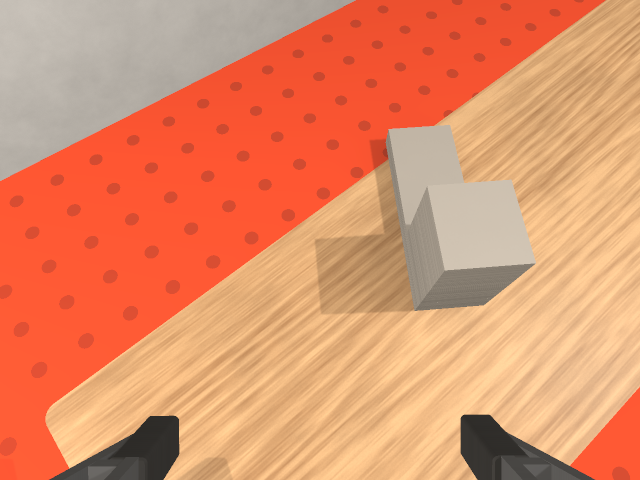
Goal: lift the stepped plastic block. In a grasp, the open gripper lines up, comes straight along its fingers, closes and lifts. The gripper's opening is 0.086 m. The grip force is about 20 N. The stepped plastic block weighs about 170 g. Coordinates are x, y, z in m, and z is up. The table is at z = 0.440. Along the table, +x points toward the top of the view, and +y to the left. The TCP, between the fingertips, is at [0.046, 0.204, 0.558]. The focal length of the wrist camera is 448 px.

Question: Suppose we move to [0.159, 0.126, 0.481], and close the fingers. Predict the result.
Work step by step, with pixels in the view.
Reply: Open fingertips: [383, 218] and [535, 217]
Their height above the table: 0.041 m
Way in: clear.
The fingers overlap it by 0.037 m from their tips.
Width at the pads: 0.044 m
Once gripped, the pads press on it head-on.
Weight: about 170 g
Center of mass: [448, 230]
The pads can hold that.
Answer: It's held firmly, and lifts cleanly.

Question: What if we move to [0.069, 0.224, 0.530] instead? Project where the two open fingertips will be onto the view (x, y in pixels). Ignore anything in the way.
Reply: [156, 369] and [380, 368]

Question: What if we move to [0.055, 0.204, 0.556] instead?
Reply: [184, 404] and [455, 403]

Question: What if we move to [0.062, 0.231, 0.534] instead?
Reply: [130, 388] and [363, 387]

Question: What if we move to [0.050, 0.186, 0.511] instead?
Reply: [259, 424] and [470, 423]
